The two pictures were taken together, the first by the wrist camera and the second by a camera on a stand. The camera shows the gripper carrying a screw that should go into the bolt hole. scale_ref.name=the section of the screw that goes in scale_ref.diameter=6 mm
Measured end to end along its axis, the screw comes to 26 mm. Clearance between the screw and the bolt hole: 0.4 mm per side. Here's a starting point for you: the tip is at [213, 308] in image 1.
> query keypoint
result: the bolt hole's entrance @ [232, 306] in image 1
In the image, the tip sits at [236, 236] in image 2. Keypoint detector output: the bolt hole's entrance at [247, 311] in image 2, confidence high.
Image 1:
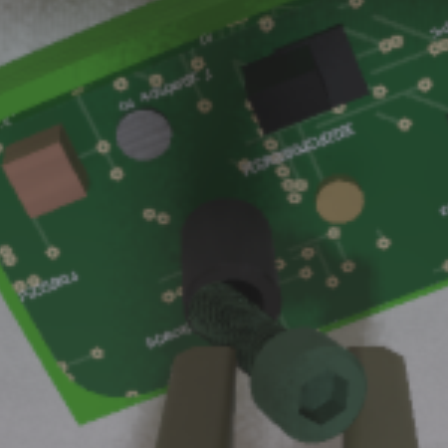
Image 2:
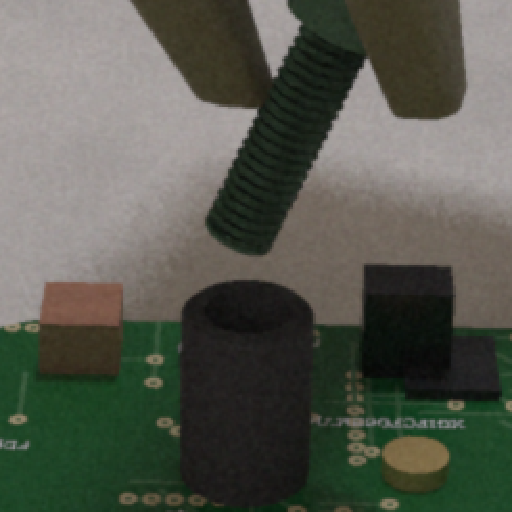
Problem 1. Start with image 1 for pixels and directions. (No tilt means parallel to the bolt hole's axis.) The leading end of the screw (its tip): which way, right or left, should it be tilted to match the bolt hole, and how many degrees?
Right, 21°
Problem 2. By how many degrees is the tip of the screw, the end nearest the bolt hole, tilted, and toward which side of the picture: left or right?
21° to the left
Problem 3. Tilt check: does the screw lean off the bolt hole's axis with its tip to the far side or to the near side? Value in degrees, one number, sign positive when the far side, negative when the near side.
11
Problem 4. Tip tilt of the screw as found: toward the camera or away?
As found, the tip is tilted 11° away from the camera.
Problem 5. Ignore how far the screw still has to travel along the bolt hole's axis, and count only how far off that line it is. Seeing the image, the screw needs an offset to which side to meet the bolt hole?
The right
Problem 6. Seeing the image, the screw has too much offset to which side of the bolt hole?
The left
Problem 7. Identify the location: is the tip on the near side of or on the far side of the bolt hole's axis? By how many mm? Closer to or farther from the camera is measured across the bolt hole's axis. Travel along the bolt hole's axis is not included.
3 mm to the near side
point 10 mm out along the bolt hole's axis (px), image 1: [238, 359]
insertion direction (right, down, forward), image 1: [-0.12, -0.52, 0.84]
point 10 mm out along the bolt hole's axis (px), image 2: [249, 199]
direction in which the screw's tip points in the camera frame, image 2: [-0.41, 0.85, 0.33]
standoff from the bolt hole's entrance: 5 mm
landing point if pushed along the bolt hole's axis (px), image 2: [235, 288]
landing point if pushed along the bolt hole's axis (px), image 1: [211, 284]
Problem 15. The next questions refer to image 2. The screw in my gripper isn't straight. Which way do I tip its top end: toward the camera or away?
Toward the camera.
